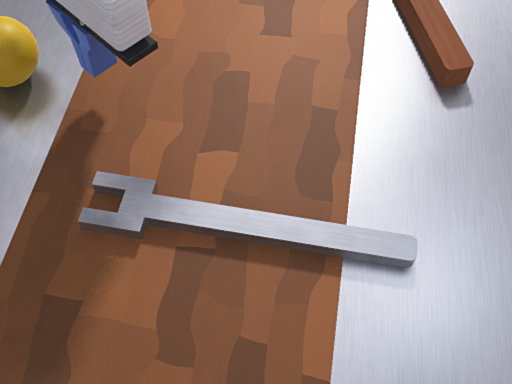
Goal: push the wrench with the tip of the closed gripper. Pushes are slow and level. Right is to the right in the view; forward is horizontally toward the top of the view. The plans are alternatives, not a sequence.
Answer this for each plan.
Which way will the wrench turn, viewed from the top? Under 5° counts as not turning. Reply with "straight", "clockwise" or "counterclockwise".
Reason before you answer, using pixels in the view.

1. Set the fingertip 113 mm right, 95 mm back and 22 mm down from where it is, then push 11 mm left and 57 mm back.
Center of mass: [233, 223]
Path: [255, 192] to [238, 270]
Looking along the push, its line passes 10 mm left of the center of mass.
Pushing on the left turns it clockwise.
Answer: clockwise

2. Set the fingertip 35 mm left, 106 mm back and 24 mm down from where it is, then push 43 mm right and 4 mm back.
Center of mass: [233, 223]
Path: [31, 206] to [96, 211]
Looking along the push, its line passes 1 mm left of the center of mass.
That leaves almost no lever to turn it.
Answer: straight

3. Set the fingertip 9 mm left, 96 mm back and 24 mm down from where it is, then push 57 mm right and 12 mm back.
Center of mass: [233, 223]
Path: [73, 194] to [156, 210]
Looking along the push, its line passes 1 mm right of the center of mass.
That leaves almost no lever to turn it.
Answer: straight
